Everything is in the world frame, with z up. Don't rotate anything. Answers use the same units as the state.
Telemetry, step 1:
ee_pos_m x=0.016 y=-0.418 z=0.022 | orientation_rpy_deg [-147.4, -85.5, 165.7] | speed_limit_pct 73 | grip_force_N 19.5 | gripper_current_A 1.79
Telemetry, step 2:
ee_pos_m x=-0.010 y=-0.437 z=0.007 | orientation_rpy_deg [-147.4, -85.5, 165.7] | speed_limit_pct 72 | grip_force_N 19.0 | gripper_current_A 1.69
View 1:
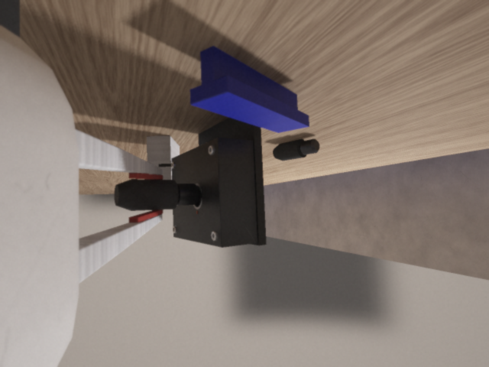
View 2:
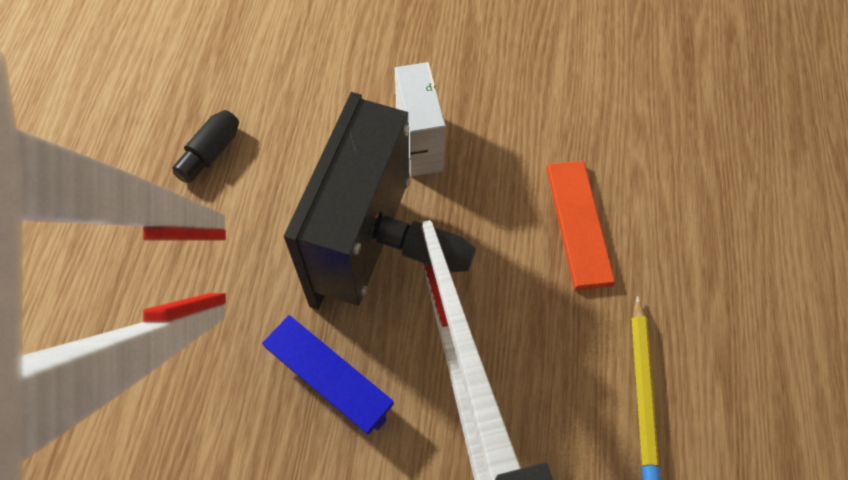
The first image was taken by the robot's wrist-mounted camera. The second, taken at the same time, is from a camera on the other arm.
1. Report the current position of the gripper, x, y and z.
x=-0.010 y=-0.437 z=0.007
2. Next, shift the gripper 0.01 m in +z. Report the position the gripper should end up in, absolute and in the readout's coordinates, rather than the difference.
x=-0.010 y=-0.437 z=0.017
